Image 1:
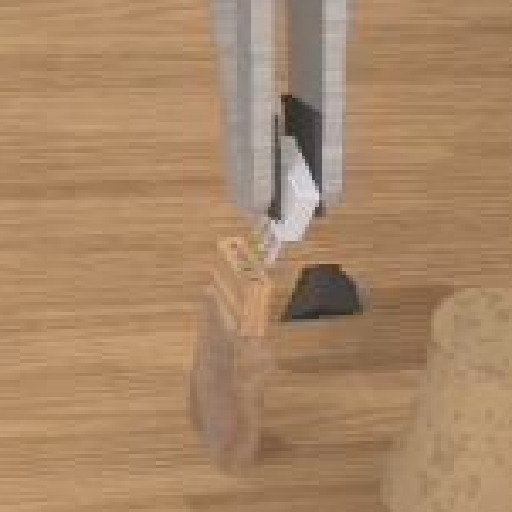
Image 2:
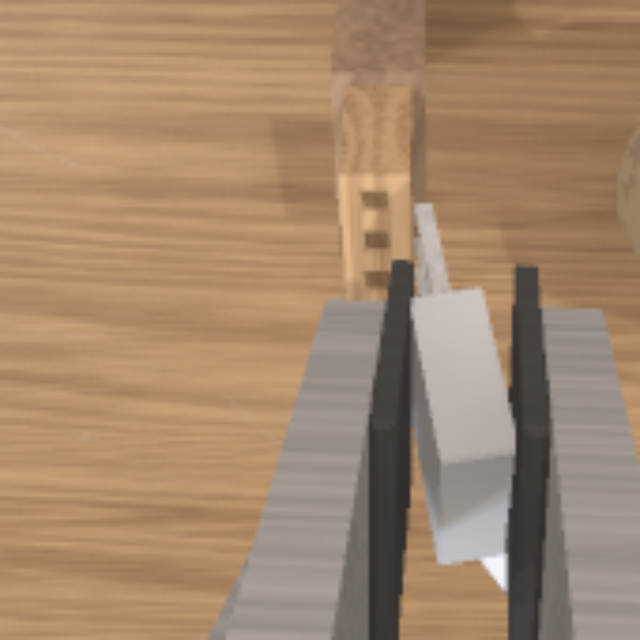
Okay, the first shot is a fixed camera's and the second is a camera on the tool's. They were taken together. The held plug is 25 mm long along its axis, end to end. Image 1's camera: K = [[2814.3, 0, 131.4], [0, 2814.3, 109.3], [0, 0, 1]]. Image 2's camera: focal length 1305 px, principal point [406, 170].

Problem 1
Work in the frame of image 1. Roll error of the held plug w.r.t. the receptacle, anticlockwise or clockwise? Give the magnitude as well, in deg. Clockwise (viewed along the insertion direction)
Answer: 1.0° anticlockwise
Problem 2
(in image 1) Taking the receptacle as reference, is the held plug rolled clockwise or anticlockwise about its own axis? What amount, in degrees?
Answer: 1.0° anticlockwise
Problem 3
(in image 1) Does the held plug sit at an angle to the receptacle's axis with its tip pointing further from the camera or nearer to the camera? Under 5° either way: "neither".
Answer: further
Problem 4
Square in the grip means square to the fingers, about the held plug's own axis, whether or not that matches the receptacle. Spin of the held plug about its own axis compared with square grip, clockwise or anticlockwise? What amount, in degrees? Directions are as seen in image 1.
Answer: 0.4° clockwise
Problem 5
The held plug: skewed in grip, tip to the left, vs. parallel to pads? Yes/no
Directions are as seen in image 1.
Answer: yes
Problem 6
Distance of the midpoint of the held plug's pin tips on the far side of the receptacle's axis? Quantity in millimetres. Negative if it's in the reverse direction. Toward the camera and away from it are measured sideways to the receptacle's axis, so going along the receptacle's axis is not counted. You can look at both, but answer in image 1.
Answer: 5.3
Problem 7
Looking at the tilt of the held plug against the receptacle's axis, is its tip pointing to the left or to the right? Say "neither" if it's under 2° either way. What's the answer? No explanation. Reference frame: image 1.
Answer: left
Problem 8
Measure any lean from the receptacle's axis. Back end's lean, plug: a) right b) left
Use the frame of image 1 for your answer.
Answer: a
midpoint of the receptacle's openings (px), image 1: [245, 262]
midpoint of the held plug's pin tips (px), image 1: [258, 240]
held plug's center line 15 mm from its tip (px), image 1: [280, 196]
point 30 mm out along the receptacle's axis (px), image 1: [260, 154]
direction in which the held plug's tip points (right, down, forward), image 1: [-0.33, 0.73, 0.60]
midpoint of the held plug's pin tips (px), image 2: [423, 256]
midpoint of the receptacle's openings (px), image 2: [378, 262]
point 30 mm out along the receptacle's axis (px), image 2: [368, 520]
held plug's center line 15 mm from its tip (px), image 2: [452, 399]
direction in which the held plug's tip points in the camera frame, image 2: [-0.16, -0.78, 0.60]
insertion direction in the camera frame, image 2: [0.01, -0.63, 0.78]
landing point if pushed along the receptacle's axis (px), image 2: [423, 232]
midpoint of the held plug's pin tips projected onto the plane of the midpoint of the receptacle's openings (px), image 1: [257, 252]
